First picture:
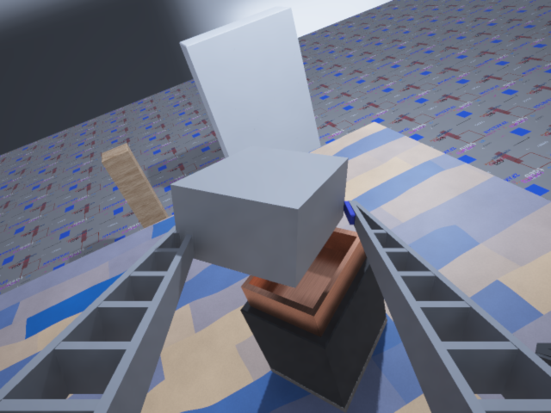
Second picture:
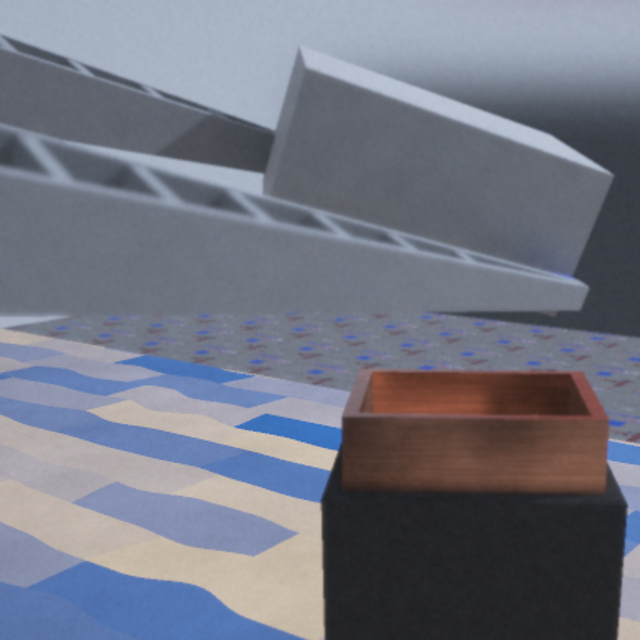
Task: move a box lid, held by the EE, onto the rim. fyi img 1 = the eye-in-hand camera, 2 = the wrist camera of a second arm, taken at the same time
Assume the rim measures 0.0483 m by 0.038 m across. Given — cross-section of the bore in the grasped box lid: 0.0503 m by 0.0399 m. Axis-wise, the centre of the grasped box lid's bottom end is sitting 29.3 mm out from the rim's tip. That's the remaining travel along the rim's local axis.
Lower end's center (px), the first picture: [269, 234]
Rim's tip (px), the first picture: [303, 259]
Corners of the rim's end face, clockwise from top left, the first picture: [295, 218], [364, 233], [314, 316], [240, 286]
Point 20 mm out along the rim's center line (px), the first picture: [293, 227]
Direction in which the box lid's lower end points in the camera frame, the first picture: [0.00, 0.92, 0.40]
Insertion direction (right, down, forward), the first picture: [0.26, 0.78, 0.57]
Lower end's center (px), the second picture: [399, 241]
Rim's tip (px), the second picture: [472, 391]
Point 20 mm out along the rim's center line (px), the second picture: [475, 291]
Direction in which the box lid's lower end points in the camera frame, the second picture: [-0.33, 0.87, 0.38]
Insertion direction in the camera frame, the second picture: [0.00, 0.95, 0.30]
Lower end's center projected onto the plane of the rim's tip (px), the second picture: [399, 391]
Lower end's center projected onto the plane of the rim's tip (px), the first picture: [287, 283]
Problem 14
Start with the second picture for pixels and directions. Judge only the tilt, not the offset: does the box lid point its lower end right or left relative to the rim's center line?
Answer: Left
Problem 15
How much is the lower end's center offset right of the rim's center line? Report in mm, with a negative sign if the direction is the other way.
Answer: -14.6
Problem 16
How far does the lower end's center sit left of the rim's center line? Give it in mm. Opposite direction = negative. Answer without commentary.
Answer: 14.6
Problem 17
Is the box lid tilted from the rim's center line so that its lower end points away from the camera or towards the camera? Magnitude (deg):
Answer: 6 degrees away
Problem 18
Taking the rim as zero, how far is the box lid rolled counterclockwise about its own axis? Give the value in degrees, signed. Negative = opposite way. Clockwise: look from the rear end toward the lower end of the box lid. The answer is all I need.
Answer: 11
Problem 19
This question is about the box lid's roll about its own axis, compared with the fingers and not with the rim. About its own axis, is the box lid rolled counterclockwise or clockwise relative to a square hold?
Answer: Clockwise
